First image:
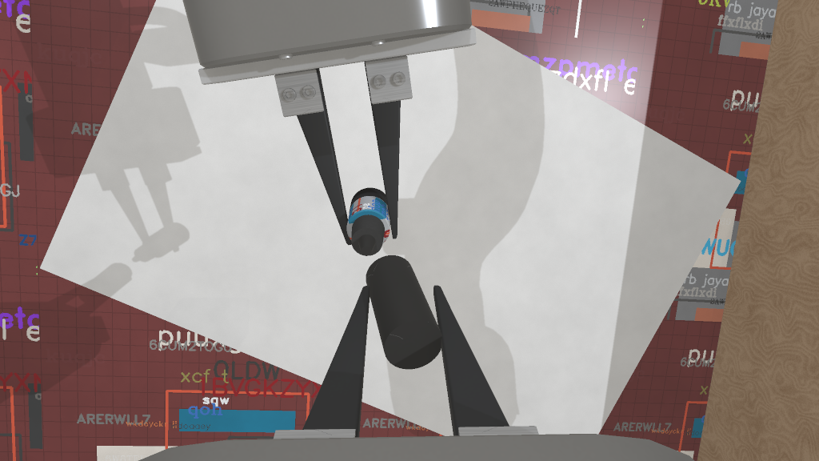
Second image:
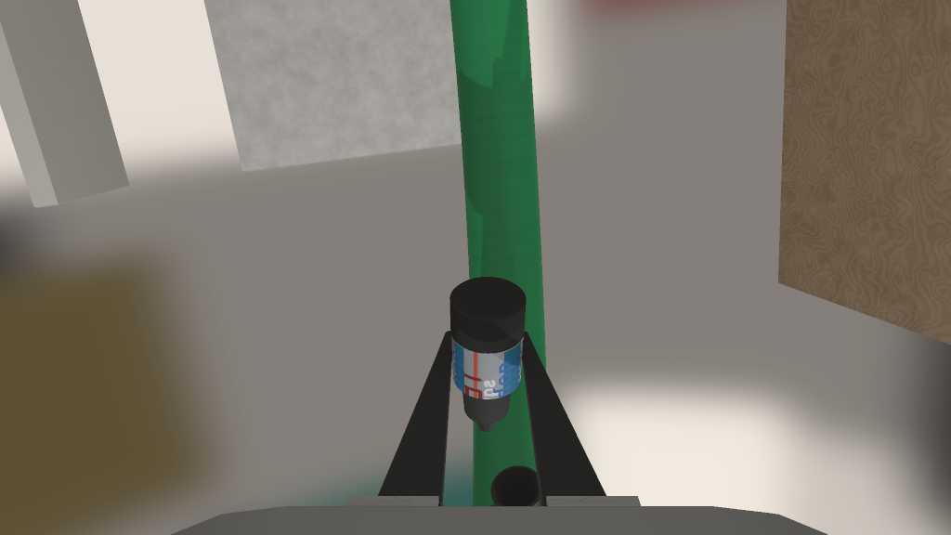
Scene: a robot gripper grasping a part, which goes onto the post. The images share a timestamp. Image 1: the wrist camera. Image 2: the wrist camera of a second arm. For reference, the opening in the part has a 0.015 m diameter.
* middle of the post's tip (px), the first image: (366, 251)
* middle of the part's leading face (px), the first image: (389, 276)
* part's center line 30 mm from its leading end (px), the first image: (407, 326)
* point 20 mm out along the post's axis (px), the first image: (363, 276)
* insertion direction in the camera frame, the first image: [-0.03, -0.43, 0.90]
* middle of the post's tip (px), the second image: (486, 426)
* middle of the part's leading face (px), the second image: (516, 487)
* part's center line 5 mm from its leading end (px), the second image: (518, 496)
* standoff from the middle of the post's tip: 25.5 mm
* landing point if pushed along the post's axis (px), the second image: (519, 431)
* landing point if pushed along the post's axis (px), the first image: (389, 243)
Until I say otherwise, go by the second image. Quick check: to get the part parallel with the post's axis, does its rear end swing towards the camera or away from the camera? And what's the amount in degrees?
towards, 2°
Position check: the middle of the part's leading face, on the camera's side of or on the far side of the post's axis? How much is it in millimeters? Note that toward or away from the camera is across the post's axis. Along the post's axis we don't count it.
camera's side, 1.5 mm
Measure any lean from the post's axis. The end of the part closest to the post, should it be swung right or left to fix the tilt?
It should be swung right.
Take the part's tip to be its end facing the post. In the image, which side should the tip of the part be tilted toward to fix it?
Right
